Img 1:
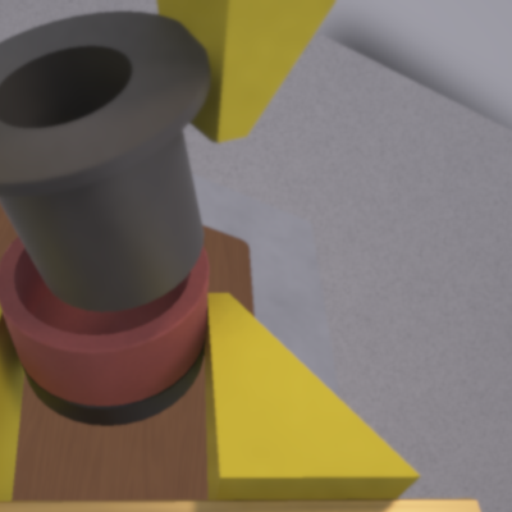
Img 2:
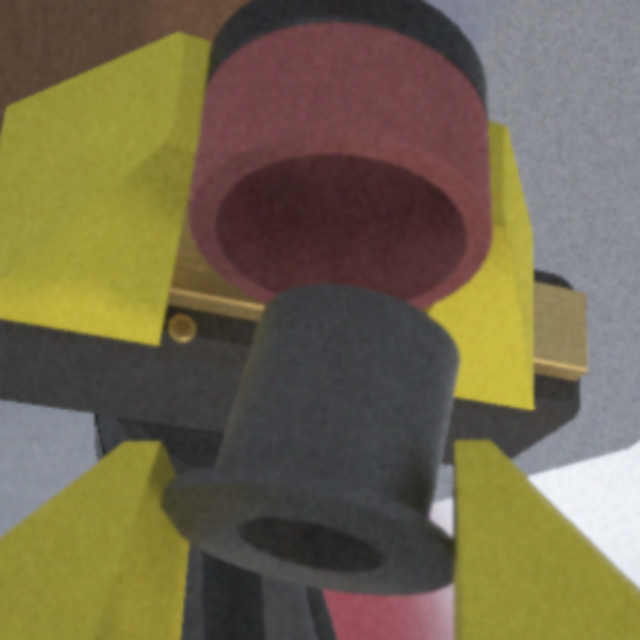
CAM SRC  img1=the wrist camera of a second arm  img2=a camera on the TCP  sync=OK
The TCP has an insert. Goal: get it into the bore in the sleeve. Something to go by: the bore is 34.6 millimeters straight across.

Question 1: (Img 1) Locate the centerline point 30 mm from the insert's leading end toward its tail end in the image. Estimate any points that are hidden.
(62, 88)

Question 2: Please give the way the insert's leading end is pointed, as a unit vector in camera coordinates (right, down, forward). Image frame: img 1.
[0.18, 0.62, 0.76]

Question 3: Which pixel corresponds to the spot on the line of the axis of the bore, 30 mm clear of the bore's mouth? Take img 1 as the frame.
(83, 130)

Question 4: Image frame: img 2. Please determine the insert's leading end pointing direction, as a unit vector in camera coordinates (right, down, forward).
[0.17, -0.90, 0.40]

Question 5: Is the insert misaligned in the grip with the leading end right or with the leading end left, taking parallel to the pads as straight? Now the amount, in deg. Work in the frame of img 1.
Right, 11°

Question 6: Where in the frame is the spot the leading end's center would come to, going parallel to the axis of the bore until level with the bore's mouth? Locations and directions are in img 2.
(362, 275)

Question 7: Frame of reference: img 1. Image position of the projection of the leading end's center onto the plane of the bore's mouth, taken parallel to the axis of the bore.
(126, 291)

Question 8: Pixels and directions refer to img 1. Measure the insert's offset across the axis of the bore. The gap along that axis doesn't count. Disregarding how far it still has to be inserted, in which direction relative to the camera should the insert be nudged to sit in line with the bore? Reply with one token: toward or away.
away

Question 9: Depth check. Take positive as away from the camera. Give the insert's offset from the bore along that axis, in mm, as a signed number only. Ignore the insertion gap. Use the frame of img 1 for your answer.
-7.6

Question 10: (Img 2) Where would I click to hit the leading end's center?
(360, 345)

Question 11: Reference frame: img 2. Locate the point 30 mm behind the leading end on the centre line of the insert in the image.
(311, 542)

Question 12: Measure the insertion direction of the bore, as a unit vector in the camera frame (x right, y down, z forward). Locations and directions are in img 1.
[0.00, 0.67, 0.74]

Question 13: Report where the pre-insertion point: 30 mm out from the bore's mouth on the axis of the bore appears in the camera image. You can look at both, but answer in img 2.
(335, 436)

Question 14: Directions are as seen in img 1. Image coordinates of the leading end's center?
(121, 245)

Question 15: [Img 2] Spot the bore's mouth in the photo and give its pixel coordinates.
(342, 240)

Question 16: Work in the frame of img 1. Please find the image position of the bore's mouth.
(103, 265)

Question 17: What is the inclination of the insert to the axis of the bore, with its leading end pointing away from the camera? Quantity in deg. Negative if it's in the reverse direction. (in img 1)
1

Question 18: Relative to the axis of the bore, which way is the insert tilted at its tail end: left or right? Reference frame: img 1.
Left

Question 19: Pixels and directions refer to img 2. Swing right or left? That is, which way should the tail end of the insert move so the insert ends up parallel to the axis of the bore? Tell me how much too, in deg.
Right, 11°

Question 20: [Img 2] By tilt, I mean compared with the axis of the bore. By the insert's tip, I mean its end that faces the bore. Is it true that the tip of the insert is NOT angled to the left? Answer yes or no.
yes
